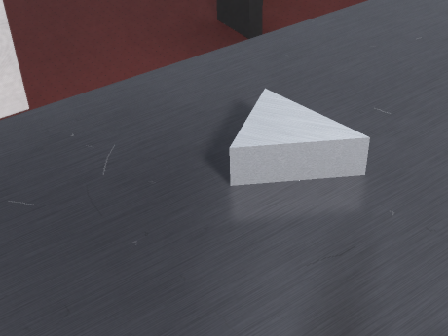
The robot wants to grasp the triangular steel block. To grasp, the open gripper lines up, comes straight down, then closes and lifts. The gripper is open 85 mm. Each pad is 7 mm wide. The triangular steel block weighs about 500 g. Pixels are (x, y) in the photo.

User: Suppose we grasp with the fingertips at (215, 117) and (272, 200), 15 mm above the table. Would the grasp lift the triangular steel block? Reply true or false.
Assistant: false
